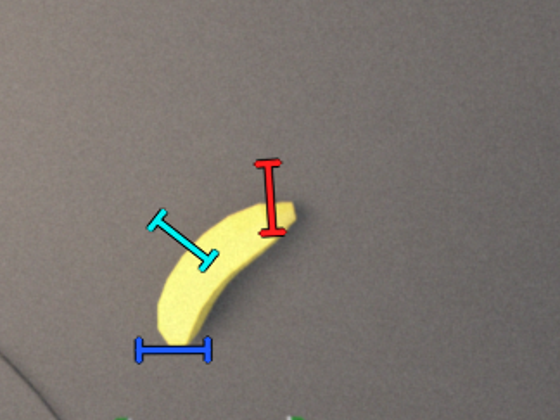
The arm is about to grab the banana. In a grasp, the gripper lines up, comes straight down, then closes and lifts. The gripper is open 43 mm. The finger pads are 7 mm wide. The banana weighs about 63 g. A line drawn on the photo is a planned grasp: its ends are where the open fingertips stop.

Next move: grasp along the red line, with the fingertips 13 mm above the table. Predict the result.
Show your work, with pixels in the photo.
Open fingertips: (267, 163) and (272, 232)
Way in: a finger hits the banana at (268, 242).
Answer: A finger hits the banana on the way in.
